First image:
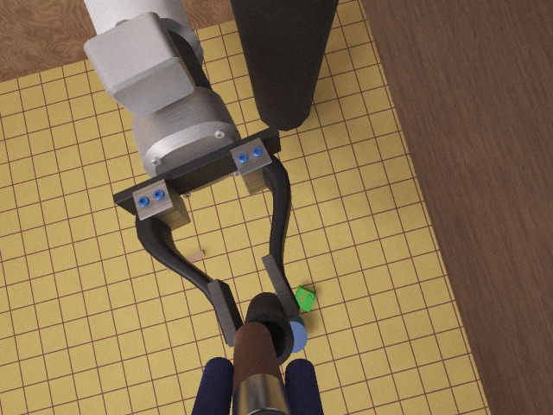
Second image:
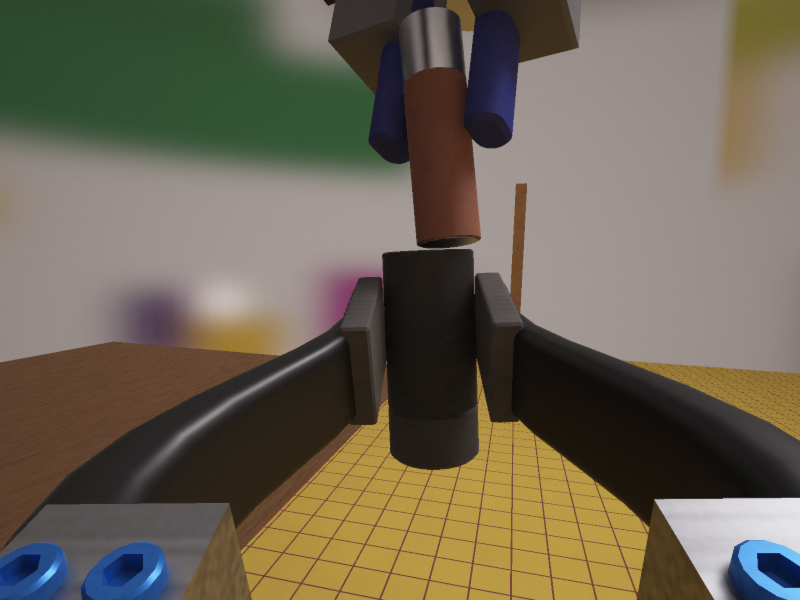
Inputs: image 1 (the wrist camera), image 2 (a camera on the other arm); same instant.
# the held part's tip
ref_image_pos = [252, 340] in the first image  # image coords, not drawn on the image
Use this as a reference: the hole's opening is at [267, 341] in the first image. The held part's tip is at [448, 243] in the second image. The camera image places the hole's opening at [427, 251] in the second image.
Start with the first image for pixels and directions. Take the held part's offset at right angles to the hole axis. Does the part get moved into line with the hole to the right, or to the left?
right

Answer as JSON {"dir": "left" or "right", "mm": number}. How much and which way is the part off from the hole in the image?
{"dir": "left", "mm": 6}

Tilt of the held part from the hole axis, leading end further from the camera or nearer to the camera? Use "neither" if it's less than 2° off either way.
Nearer

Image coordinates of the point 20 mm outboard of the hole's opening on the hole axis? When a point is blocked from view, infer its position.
[268, 363]

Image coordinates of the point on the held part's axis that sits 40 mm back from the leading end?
[261, 411]

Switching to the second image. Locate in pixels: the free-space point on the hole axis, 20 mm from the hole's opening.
[424, 162]

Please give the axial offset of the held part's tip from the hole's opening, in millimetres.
1 mm

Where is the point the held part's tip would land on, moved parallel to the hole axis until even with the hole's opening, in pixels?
[449, 250]

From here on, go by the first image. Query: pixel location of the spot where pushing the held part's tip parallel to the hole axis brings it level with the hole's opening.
[252, 338]

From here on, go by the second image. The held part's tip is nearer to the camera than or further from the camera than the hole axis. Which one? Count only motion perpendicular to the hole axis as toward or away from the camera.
Nearer
